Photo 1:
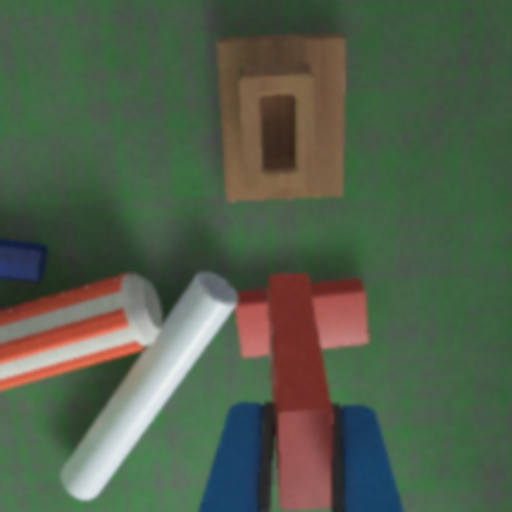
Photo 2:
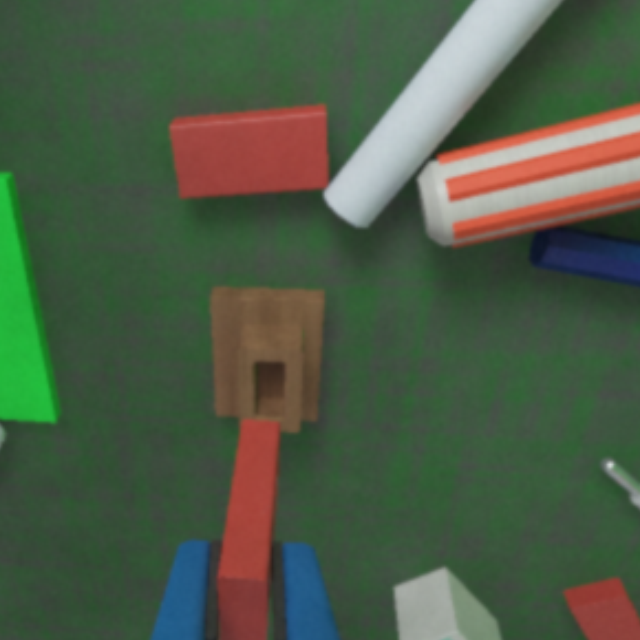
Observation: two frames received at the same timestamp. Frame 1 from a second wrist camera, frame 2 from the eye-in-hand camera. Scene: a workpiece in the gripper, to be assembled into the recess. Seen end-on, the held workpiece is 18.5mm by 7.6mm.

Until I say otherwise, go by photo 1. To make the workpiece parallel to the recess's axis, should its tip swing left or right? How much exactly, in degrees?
0.0 degrees
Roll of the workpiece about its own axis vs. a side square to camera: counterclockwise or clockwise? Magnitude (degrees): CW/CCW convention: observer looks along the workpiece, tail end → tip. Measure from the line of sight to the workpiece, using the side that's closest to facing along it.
Clockwise, 5.3 degrees
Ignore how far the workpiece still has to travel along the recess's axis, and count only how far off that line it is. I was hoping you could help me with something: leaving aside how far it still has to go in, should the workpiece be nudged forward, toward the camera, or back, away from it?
forward
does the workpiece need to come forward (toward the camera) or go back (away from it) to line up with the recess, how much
forward, 20 mm
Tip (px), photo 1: (288, 316)
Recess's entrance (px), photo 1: (278, 134)
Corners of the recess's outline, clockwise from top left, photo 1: (259, 96), (295, 94), (296, 170), (262, 172)
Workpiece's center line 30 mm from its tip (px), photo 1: (301, 427)
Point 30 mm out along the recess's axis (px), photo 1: (286, 183)
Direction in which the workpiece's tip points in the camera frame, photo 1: [-0.03, -0.40, 0.91]
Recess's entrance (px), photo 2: (269, 391)
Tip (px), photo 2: (260, 455)
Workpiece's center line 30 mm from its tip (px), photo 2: (246, 578)
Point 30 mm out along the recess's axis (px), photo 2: (261, 466)
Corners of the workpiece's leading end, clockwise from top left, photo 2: (241, 418), (280, 421), (278, 489), (242, 486)
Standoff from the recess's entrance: 48 mm
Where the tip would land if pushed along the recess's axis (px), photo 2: (274, 331)
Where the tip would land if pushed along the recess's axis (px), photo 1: (275, 209)
